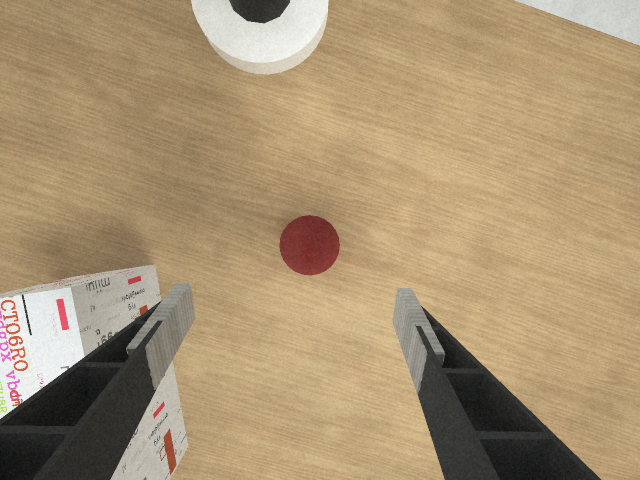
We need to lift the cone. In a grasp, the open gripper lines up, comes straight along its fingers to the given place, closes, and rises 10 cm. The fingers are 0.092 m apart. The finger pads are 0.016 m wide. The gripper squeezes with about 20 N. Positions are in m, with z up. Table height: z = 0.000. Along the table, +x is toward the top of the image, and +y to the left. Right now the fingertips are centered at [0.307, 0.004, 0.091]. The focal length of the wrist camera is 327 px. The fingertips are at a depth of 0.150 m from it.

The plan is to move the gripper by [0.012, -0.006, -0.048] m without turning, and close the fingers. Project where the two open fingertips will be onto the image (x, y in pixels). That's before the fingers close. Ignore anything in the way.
[232, 261] and [384, 265]

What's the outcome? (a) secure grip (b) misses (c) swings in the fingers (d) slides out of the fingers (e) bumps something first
a

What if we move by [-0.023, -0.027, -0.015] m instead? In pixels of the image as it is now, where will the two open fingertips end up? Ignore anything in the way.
[259, 338] and [439, 342]

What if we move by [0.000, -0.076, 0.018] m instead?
[367, 310] and [588, 315]

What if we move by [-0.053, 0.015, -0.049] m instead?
[199, 366] and [349, 369]

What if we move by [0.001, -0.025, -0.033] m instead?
[261, 284] and [424, 288]
